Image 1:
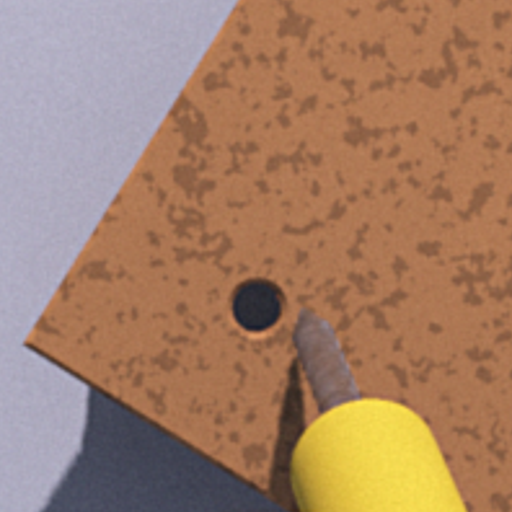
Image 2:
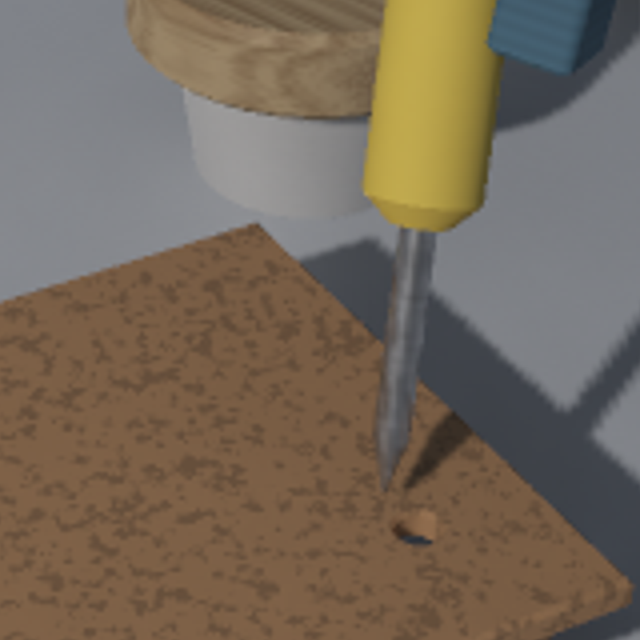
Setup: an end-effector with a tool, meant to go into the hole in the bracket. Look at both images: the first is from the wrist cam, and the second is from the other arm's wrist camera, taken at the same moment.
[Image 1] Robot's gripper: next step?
Tilt the tool's rear end 5 degrees to the left and 24 degrees toward the top of the picture, pivoting on its tip. Shift the tool 2.8 mm to the left. Then guide it straight in.
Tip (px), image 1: [303, 310]
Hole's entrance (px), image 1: [257, 308]
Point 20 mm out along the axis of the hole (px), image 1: [279, 314]
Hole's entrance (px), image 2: [417, 527]
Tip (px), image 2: [384, 491]
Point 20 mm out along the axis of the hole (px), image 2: [434, 302]
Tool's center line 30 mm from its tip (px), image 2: [437, 83]
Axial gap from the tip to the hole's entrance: 2.1 mm
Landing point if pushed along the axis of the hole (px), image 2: [382, 513]
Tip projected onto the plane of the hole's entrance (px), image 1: [300, 309]

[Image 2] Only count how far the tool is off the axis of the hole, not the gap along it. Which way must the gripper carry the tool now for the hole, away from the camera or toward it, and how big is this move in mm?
Toward the camera, 1.1 mm.

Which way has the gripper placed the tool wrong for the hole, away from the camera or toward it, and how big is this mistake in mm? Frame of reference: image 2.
Away from the camera, 1.1 mm.
